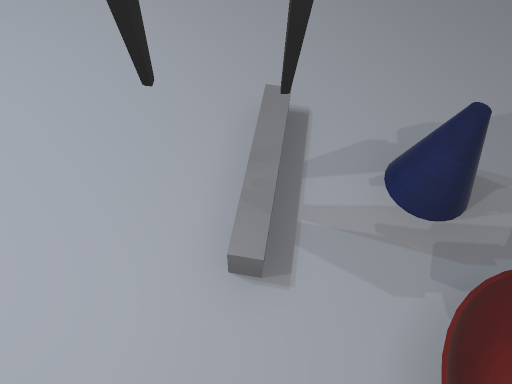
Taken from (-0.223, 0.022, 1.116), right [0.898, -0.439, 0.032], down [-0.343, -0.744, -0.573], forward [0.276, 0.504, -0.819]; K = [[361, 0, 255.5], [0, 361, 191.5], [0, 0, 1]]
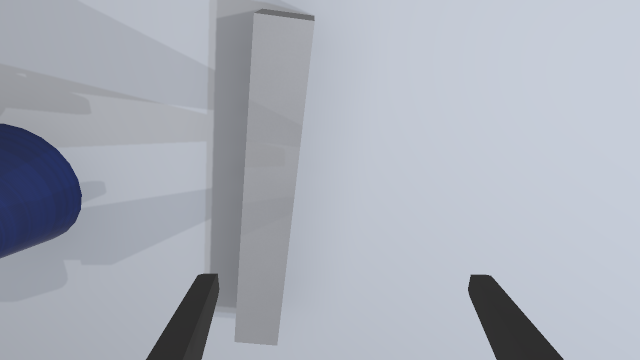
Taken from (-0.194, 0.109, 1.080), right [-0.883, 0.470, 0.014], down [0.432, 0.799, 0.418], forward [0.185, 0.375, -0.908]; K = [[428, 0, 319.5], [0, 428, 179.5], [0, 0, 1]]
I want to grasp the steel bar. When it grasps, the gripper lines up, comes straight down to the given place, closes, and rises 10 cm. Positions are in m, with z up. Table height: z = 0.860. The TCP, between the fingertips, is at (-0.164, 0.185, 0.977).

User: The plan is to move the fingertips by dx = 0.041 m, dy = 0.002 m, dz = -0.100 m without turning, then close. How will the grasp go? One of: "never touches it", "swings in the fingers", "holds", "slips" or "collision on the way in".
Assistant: holds

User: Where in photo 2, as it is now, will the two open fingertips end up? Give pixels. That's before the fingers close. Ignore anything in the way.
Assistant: (193, 194) and (335, 194)

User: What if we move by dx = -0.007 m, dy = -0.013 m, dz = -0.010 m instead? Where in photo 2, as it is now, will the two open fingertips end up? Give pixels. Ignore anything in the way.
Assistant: (221, 221) and (465, 222)

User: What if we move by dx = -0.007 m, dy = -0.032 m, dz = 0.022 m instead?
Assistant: (143, 229) and (482, 231)
